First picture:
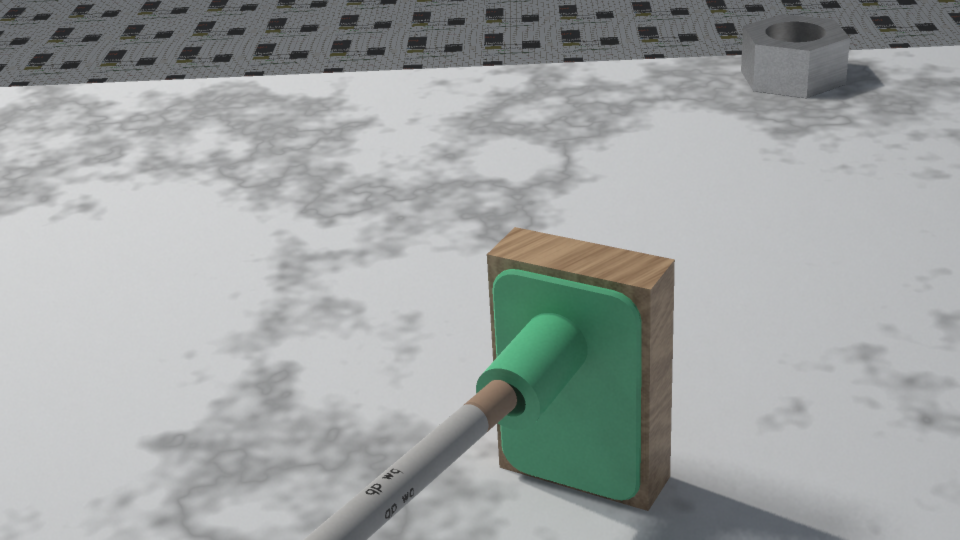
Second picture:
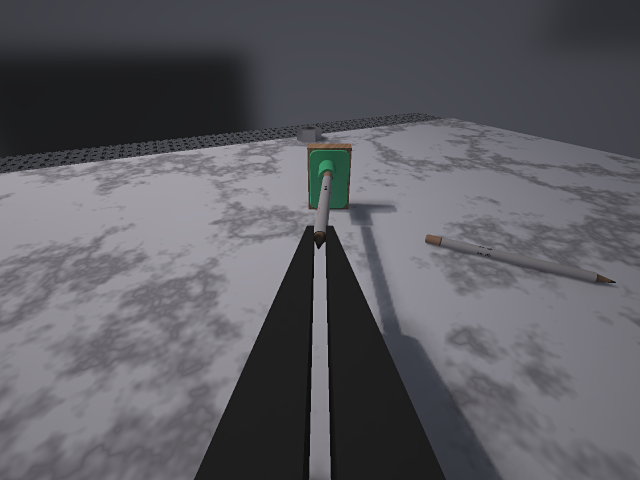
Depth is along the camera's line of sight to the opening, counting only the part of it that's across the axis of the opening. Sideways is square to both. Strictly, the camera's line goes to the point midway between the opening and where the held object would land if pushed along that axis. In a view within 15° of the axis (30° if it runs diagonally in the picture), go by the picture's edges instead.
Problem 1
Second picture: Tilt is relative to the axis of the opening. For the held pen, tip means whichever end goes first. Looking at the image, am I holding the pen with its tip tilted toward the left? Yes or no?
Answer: No
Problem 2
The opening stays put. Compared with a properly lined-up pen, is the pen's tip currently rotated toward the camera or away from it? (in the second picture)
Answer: The tip is rotated 5° away from the camera.
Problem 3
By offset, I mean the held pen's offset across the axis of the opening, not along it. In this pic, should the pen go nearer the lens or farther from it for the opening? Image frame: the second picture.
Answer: Farther
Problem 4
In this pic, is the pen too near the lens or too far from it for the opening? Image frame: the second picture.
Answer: Too near
